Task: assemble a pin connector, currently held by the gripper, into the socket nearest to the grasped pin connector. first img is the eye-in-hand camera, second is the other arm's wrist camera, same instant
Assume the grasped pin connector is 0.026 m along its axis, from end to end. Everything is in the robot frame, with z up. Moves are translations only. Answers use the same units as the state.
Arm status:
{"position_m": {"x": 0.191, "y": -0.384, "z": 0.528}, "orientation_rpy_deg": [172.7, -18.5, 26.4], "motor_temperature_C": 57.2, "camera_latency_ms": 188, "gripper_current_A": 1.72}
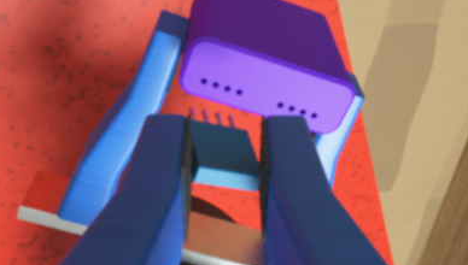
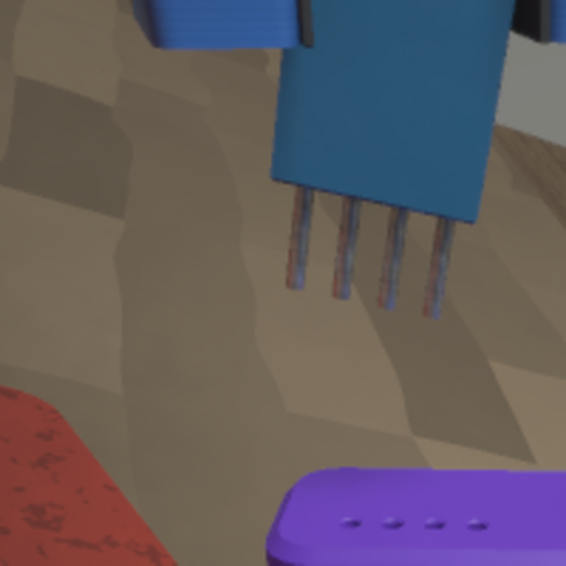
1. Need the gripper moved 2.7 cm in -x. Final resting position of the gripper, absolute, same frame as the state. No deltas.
{"x": 0.164, "y": -0.384, "z": 0.528}
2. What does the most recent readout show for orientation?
[172.7, -18.5, 26.4]
